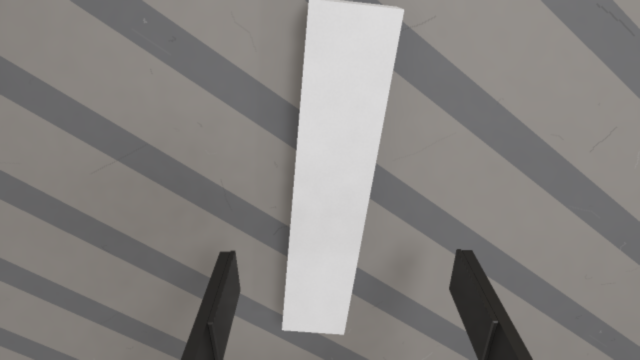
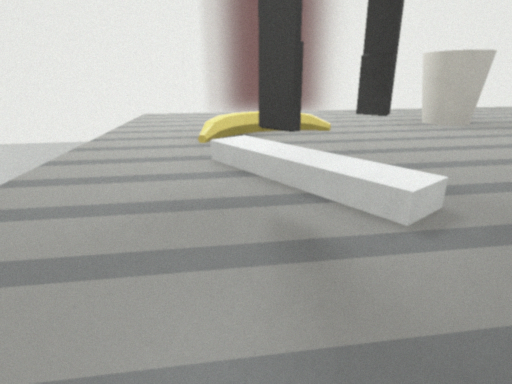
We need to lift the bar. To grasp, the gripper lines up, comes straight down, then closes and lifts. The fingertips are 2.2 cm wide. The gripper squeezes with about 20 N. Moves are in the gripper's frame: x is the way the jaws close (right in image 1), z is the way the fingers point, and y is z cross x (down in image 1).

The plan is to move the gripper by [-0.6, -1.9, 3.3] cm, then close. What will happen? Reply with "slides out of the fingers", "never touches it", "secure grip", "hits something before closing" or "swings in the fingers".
secure grip

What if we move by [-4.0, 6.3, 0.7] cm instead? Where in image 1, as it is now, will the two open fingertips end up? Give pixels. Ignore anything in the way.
[176, 355] and [352, 354]

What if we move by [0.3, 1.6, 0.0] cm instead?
[249, 298] and [454, 297]

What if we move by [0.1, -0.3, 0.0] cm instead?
[239, 265] and [454, 263]

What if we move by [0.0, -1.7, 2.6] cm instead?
[244, 204] and [441, 203]
